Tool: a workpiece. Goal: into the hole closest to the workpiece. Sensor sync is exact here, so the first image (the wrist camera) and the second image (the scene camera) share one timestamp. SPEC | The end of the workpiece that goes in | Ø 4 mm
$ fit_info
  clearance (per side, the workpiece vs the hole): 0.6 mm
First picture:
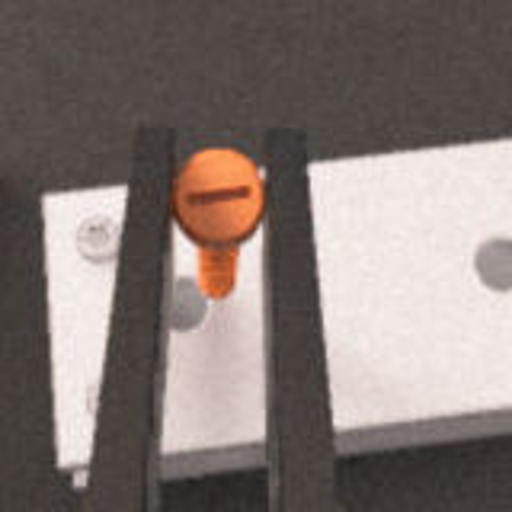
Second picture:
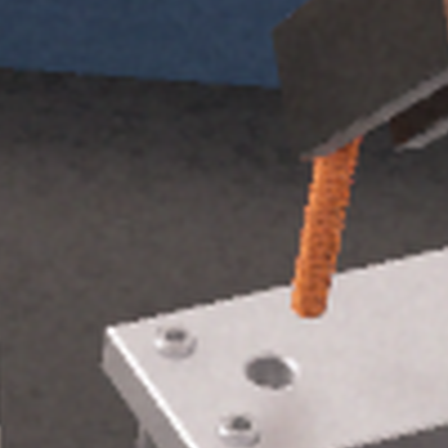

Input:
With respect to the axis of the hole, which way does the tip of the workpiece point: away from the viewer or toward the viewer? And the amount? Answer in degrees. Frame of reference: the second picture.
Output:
0°
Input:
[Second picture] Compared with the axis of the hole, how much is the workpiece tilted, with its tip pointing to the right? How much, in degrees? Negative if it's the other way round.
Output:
0
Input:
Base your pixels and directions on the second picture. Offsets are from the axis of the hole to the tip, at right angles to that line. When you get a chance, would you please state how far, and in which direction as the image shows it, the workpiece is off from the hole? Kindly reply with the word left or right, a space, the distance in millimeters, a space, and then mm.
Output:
right 2.6 mm
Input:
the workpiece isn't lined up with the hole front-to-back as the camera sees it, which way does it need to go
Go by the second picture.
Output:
forward, toward the camera
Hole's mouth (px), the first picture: (183, 303)
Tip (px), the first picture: (217, 279)
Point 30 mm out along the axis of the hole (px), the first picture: (177, 236)
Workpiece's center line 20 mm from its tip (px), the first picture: (218, 232)
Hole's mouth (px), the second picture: (271, 370)
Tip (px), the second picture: (307, 308)
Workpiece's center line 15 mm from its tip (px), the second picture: (329, 195)
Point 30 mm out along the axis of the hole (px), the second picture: (312, 143)
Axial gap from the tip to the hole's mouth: 7.2 mm
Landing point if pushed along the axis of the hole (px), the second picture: (297, 360)
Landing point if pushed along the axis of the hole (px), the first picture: (217, 293)
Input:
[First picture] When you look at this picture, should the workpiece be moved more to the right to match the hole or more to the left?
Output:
left
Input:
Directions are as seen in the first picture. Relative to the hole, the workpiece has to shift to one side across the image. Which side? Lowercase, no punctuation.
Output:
left
